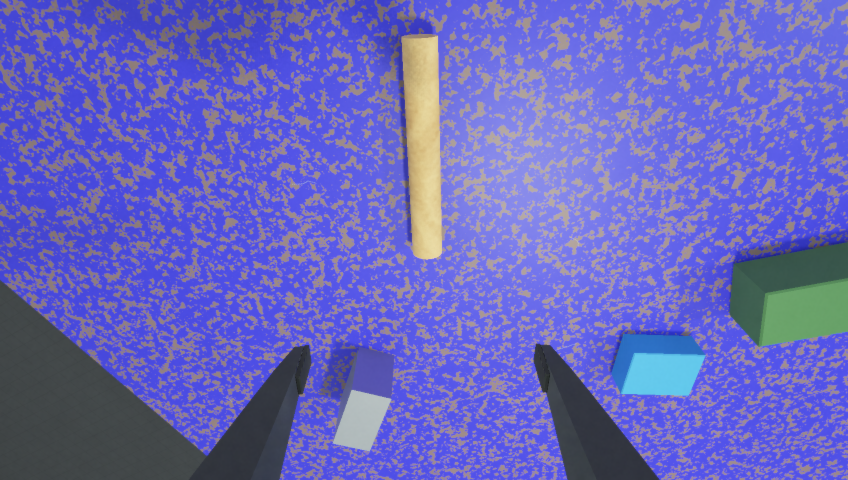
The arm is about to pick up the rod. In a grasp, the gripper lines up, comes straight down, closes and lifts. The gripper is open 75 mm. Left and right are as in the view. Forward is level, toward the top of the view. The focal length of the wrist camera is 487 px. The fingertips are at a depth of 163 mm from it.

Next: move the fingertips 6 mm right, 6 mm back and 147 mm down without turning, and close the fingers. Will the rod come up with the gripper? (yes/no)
yes

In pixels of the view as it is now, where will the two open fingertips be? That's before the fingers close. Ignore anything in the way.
(369, 194) and (493, 193)
